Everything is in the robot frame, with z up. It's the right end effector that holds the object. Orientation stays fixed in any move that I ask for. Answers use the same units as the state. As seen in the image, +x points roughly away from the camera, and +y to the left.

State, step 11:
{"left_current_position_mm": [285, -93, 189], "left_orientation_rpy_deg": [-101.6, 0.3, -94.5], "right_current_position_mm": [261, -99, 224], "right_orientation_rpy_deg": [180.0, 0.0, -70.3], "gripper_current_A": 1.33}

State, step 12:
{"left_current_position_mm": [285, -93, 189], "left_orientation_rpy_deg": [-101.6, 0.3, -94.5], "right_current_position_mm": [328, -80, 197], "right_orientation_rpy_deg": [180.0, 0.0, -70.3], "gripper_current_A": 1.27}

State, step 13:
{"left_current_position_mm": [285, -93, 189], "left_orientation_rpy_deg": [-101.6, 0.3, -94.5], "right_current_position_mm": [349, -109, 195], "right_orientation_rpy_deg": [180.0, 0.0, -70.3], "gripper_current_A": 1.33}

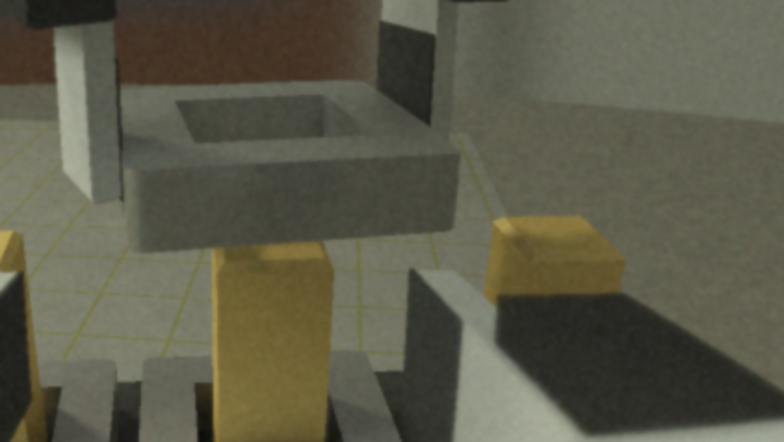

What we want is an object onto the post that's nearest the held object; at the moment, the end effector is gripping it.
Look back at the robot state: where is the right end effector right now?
[349, -109, 195]
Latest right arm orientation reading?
[180.0, 0.0, -70.3]
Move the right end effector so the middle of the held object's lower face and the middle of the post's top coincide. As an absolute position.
[351, -110, 181]
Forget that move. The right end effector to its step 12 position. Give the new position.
[328, -80, 197]
